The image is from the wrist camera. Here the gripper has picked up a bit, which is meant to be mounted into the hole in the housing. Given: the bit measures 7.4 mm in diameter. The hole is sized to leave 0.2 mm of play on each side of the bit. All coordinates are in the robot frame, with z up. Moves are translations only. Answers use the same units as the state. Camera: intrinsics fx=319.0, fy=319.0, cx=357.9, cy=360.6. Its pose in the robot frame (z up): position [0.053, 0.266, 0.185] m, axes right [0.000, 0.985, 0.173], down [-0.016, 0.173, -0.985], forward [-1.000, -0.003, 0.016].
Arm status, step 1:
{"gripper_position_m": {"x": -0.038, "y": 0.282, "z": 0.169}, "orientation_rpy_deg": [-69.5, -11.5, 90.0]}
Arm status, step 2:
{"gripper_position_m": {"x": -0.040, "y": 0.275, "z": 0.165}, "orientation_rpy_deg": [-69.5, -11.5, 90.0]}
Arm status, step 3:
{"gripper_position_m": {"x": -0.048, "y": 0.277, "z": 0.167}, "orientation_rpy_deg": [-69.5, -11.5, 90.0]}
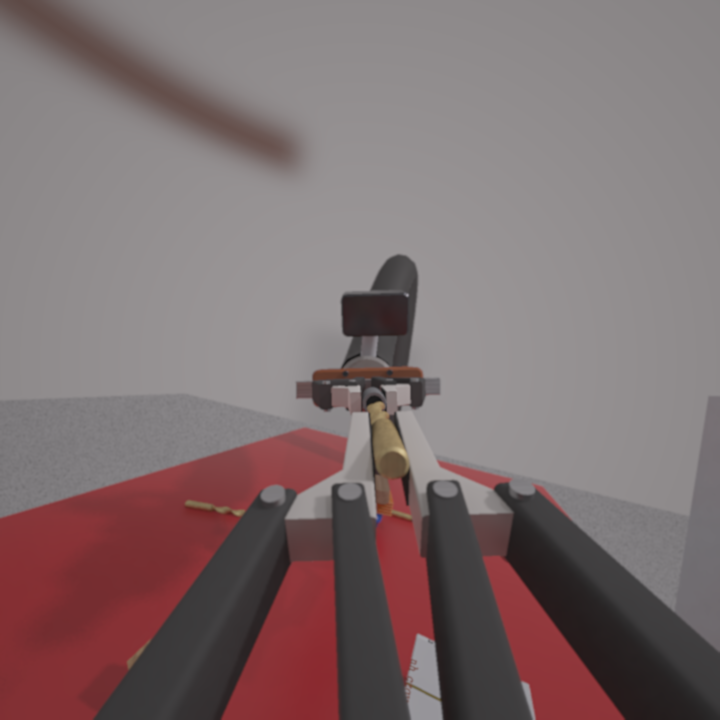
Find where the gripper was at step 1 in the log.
{"x": -0.038, "y": 0.282, "z": 0.169}
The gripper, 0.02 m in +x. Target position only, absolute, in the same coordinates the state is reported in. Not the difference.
{"x": -0.028, "y": 0.277, "z": 0.167}
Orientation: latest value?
[-69.5, -11.5, 90.0]
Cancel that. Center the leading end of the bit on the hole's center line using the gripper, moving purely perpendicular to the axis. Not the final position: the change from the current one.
{"x": 0.000, "y": 0.000, "z": 0.000}
